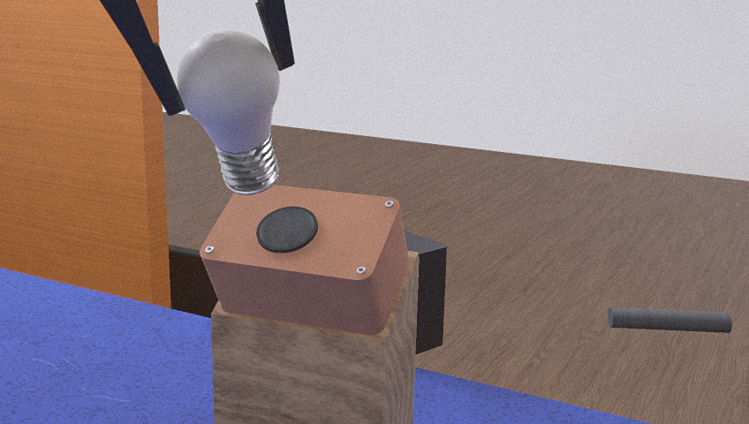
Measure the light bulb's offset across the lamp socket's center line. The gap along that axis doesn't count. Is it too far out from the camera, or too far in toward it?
Too far in toward the camera, 1.4 mm.
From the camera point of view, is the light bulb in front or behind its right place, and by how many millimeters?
In front, 1.4 mm
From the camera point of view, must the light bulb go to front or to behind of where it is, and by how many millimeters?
To behind, 1.4 mm
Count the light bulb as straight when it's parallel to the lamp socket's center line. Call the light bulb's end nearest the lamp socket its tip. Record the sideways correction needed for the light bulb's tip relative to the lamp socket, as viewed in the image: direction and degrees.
Right, 3.2°
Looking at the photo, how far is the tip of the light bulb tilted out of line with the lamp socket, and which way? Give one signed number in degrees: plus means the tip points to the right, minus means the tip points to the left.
-3.2°
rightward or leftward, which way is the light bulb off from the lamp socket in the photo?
leftward
